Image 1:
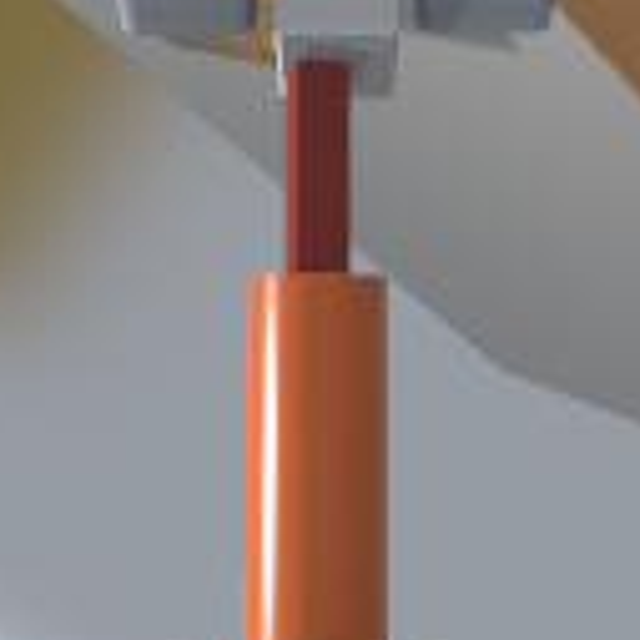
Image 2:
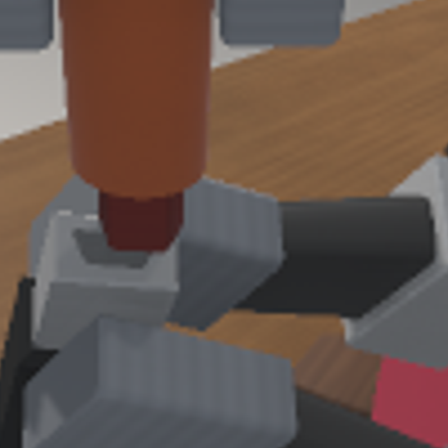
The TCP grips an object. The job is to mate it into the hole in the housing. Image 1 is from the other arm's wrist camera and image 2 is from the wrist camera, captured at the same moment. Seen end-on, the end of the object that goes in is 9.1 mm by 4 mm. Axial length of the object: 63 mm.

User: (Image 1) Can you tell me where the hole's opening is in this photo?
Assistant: (337,68)

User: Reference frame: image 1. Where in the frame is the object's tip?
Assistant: (318,68)

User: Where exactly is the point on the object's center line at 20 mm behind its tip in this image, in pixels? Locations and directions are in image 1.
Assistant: (317,357)

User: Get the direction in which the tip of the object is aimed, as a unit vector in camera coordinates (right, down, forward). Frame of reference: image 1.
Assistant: [0.00, -0.99, 0.16]

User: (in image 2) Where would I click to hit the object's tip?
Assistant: (139,236)

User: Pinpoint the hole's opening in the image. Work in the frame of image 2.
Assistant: (115,249)

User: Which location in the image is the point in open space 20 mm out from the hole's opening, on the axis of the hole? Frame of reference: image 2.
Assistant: (149,144)

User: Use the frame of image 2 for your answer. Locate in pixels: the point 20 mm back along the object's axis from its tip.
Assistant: (138,126)

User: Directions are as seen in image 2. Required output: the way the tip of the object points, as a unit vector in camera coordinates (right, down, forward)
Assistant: [-0.01, 0.61, 0.80]

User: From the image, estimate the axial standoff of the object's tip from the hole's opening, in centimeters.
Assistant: 0.1 cm

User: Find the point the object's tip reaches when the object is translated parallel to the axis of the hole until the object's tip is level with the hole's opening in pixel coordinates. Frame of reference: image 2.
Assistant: (138,240)

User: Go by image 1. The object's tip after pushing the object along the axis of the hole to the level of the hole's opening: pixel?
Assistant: (318,56)

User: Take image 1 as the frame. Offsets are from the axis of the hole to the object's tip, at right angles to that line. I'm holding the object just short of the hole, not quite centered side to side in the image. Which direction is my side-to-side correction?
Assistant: Rightward.

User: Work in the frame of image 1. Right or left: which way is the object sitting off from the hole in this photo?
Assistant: left

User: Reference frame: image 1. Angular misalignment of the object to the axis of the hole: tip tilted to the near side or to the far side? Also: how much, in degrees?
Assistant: near side, 11°

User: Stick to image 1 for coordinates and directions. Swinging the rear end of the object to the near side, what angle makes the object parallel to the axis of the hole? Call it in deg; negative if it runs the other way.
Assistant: 11

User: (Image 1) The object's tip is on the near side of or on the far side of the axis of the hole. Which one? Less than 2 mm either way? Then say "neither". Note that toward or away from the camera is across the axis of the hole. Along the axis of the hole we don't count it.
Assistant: near side

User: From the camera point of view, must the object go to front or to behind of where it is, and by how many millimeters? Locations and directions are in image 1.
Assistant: To behind, 2 mm

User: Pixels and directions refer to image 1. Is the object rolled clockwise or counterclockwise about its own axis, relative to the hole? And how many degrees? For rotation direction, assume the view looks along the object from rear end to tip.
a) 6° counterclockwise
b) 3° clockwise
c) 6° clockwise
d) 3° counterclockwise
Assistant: c

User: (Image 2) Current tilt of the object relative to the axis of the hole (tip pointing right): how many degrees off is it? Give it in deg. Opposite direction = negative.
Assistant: 11
